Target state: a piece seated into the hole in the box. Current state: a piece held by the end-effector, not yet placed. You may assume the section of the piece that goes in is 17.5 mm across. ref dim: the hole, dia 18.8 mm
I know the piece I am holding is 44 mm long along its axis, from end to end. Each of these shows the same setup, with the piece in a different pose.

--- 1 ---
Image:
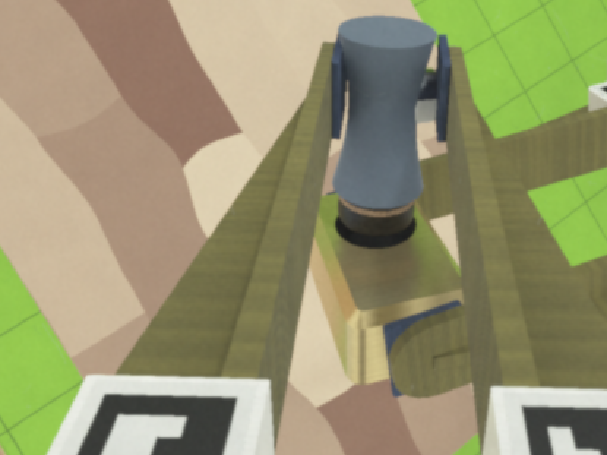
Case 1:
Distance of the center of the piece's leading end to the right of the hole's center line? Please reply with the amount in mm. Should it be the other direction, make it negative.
0.0
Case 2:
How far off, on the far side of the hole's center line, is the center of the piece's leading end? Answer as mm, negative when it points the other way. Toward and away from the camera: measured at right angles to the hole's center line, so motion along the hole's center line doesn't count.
0.1
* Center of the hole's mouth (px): (375,223)

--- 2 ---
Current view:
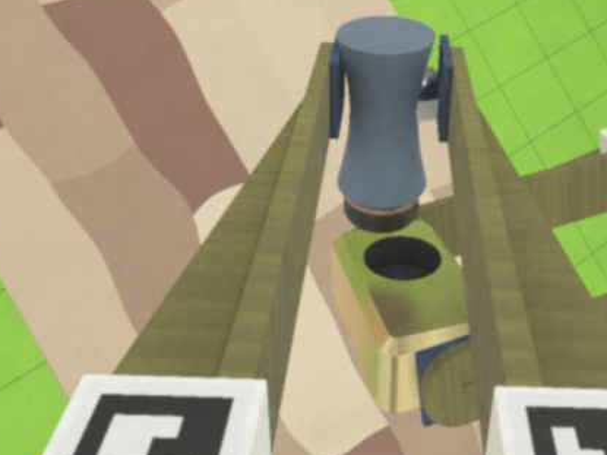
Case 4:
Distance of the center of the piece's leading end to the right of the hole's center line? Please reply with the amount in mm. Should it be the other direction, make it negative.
-5.4
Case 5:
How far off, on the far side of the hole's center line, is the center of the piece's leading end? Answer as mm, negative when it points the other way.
-0.9
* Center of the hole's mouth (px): (402,257)

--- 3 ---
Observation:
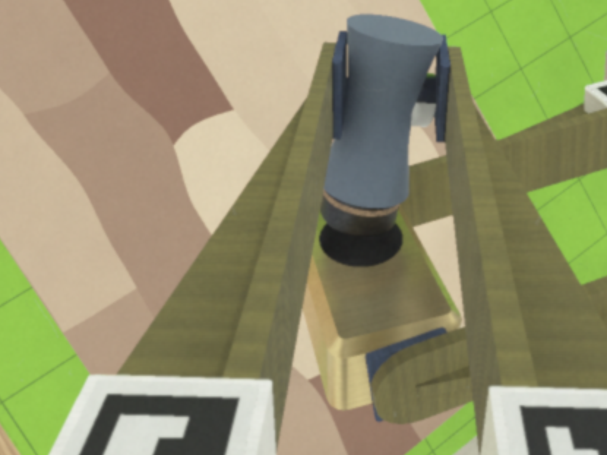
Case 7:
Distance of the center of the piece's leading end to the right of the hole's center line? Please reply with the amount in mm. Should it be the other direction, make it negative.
-0.9
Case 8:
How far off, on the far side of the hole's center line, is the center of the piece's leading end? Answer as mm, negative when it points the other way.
3.3
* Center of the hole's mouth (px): (361,237)

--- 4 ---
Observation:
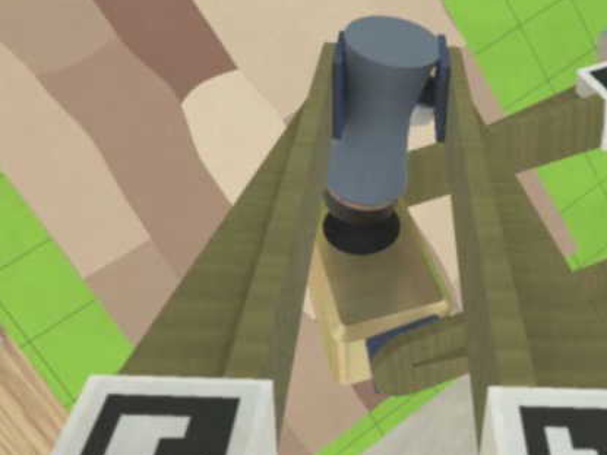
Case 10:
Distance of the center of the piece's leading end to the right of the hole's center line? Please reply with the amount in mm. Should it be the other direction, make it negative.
-0.7
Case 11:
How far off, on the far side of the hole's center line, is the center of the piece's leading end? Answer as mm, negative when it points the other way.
1.5
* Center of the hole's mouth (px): (361,225)

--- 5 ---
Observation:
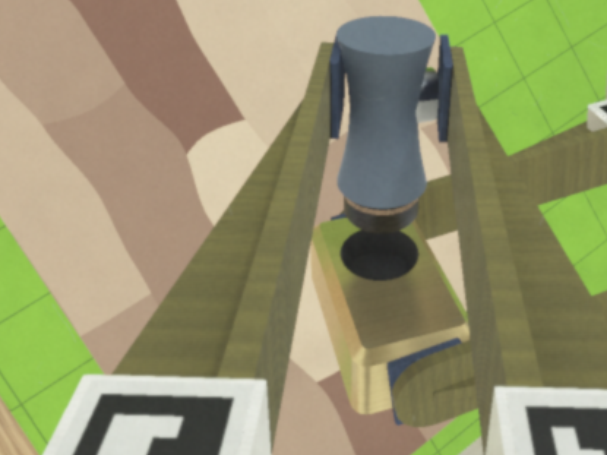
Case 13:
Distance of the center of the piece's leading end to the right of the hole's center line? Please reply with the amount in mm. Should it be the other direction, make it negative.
0.0
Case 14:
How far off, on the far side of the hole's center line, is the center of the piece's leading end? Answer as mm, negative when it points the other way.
0.6
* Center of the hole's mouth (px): (379,252)

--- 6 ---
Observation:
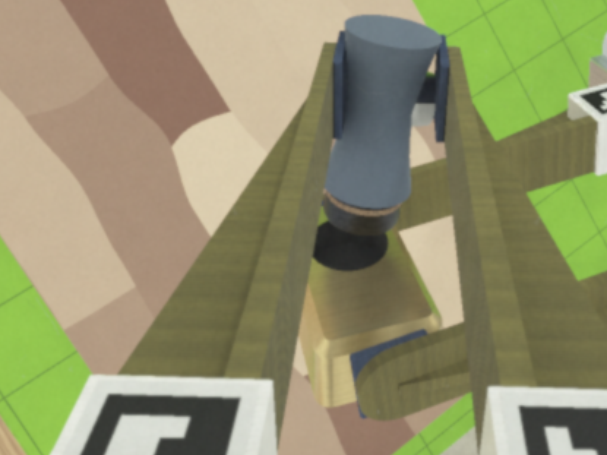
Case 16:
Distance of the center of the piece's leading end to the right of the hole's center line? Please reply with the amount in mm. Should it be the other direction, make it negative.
2.8
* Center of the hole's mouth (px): (348,242)

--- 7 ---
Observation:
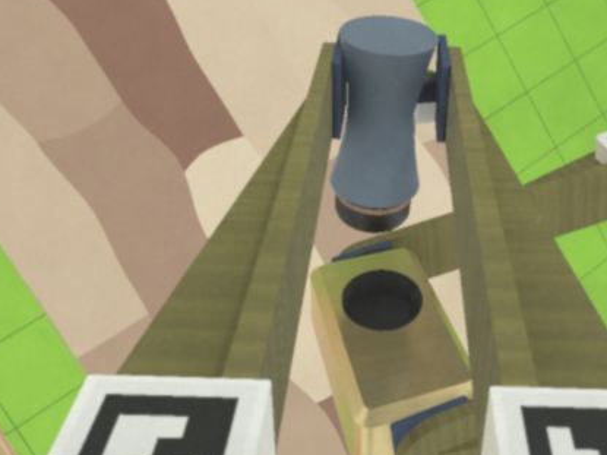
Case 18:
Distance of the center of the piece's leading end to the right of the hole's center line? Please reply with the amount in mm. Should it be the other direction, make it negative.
-2.9
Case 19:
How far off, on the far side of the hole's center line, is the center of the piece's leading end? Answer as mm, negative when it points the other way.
9.8
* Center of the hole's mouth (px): (382,298)

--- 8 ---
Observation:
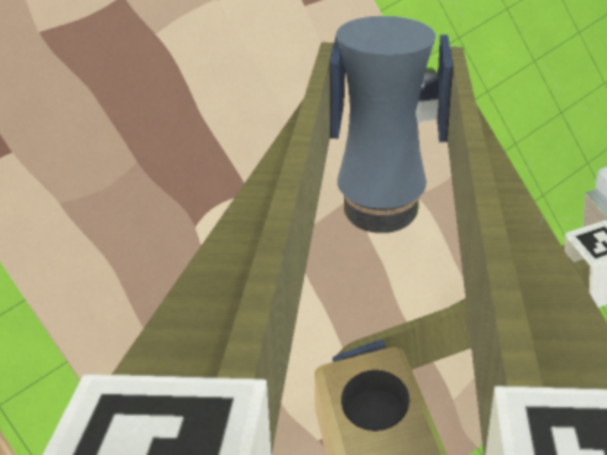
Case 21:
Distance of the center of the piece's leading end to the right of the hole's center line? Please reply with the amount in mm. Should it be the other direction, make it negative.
0.0
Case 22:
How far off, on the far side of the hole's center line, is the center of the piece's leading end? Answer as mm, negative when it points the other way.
0.0
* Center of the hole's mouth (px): (375,399)
